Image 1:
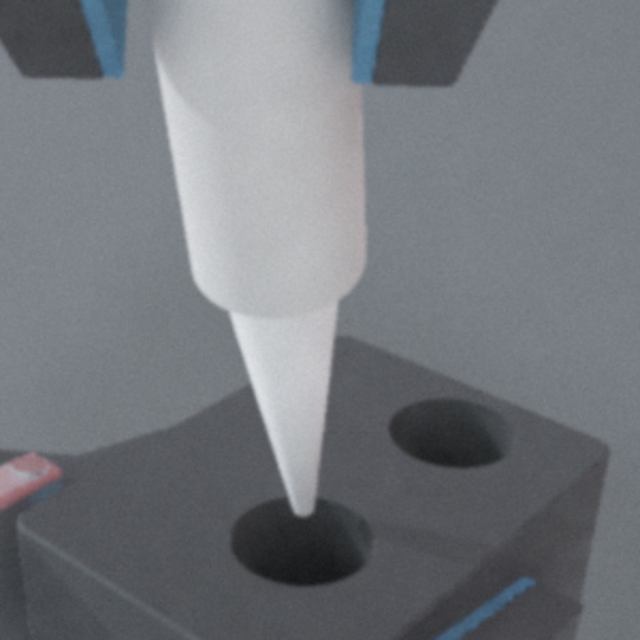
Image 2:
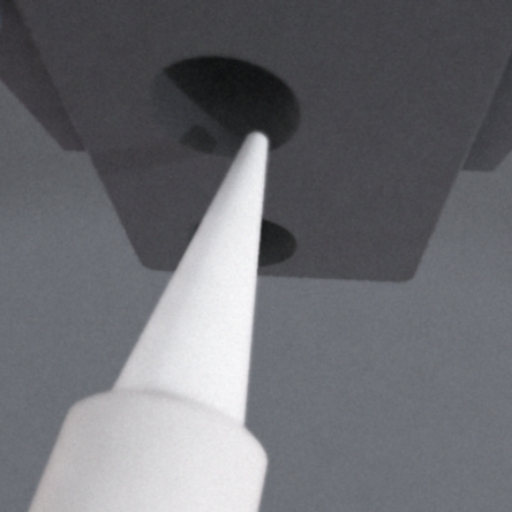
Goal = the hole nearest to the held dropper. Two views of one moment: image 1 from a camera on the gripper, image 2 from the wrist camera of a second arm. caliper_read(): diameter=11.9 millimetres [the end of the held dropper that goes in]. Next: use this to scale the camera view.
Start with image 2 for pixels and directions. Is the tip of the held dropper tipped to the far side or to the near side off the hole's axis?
Far side

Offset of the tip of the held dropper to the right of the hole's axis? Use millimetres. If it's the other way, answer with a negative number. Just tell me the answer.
3.9

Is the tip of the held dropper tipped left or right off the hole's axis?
Right

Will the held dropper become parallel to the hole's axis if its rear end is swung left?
No

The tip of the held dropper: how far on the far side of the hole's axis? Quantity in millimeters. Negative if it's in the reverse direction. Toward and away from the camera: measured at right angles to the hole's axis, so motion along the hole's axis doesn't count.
3.8

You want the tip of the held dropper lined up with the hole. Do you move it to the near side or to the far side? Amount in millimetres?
Near side, 3.8 mm
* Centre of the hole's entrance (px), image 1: [302, 539]
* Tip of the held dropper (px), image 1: [303, 507]
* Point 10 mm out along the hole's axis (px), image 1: [304, 468]
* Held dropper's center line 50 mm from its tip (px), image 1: [270, 168]
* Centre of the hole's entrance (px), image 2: [224, 111]
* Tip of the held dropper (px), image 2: [256, 141]
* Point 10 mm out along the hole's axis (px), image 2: [217, 190]
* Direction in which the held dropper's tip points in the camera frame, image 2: [0.15, -0.81, 0.57]
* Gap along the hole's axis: 0.5 mm
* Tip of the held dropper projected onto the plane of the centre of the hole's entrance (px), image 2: [257, 137]
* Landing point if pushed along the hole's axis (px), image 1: [303, 511]
